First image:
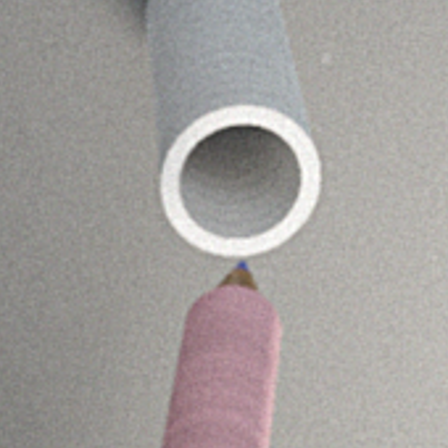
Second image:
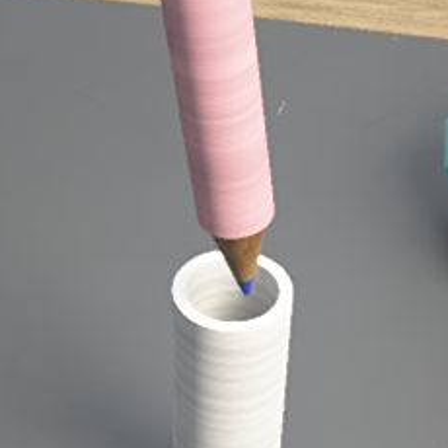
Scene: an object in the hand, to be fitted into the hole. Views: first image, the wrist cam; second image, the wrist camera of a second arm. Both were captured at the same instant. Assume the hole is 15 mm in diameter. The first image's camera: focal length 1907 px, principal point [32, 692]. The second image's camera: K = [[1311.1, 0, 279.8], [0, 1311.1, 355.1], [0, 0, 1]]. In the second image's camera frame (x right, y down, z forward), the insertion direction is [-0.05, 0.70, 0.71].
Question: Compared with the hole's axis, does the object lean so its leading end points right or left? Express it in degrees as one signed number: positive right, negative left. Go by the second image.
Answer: 8

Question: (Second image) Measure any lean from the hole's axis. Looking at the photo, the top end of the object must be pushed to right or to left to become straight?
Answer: right

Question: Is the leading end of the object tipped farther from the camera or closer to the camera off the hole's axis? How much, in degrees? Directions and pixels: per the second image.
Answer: farther, 2 degrees

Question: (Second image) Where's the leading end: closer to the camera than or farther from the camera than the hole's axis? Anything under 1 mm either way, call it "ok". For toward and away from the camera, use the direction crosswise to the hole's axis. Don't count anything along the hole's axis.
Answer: closer

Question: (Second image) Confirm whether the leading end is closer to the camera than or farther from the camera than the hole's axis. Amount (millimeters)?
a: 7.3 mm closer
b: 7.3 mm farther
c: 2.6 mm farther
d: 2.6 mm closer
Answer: a
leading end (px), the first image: [242, 264]
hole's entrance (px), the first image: [240, 182]
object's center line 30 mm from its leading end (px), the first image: [223, 392]
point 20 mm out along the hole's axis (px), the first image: [252, 259]
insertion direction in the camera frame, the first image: [0.01, -0.63, 0.77]
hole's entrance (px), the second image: [232, 289]
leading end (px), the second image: [246, 292]
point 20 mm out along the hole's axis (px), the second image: [236, 188]
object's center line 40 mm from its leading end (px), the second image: [215, 70]
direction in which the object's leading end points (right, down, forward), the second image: [0.08, 0.68, 0.73]
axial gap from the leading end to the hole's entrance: 6.2 mm
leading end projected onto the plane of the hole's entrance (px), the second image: [245, 322]
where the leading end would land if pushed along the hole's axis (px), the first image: [238, 241]

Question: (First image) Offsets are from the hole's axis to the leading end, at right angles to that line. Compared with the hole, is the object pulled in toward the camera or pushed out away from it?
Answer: Pushed out

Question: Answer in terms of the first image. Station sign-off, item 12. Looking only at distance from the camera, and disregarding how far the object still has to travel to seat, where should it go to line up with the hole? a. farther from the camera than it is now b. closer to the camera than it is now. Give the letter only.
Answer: b
